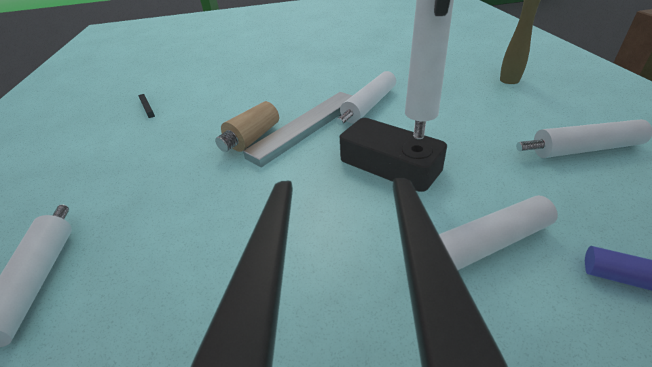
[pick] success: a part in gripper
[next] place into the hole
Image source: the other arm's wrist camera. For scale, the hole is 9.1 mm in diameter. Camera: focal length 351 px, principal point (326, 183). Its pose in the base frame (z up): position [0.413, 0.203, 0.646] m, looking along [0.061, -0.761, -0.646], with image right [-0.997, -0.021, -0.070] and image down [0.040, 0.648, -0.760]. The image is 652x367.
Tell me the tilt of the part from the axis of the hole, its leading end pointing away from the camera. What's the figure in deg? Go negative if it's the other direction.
0
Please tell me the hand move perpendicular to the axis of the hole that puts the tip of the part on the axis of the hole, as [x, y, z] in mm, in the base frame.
[0.1, 0.0, 0.0]
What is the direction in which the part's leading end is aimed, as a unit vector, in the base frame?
[0.00, 0.00, -1.00]
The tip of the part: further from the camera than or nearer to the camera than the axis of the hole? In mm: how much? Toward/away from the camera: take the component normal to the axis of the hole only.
0 mm
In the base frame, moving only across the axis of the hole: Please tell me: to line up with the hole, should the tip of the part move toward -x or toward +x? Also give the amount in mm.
0 mm
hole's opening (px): (417, 148)
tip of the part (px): (418, 136)
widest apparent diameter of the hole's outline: 12 px
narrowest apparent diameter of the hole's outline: 7 px
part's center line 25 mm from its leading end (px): (422, 106)
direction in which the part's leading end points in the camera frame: [0.07, 0.76, 0.65]
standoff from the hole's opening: 11 mm
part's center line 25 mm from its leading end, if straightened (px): (422, 106)
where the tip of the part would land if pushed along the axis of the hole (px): (417, 148)
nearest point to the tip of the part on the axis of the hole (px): (418, 136)
